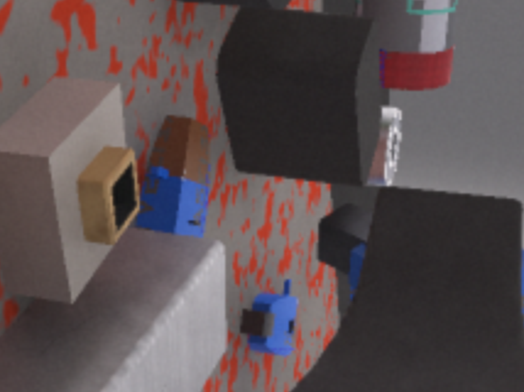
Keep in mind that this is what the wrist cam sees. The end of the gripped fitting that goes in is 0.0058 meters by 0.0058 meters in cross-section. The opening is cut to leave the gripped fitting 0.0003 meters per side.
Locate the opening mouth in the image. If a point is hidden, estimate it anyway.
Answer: (124, 197)
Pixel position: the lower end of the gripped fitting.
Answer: (331, 230)
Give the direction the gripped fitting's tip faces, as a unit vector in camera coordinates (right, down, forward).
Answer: [-0.87, -0.37, 0.34]
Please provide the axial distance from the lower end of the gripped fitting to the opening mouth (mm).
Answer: 27.0 mm
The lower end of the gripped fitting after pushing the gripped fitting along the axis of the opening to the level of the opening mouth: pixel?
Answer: (130, 203)
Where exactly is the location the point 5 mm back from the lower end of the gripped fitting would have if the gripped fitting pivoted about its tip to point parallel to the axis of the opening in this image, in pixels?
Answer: (371, 235)
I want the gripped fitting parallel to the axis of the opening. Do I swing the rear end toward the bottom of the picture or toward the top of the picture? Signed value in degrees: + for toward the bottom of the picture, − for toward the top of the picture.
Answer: -15
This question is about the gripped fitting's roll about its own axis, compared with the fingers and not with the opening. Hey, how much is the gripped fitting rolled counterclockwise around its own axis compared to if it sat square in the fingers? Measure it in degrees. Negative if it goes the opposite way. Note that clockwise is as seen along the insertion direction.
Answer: -7
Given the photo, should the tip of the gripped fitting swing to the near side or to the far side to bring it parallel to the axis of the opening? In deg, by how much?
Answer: Near side, 20 degrees
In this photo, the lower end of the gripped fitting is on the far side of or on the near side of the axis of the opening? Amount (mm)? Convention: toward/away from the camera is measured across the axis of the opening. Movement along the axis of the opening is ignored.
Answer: Far side, 2.4 mm
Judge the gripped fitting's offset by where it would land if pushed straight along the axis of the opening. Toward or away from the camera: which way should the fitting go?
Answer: Toward the camera
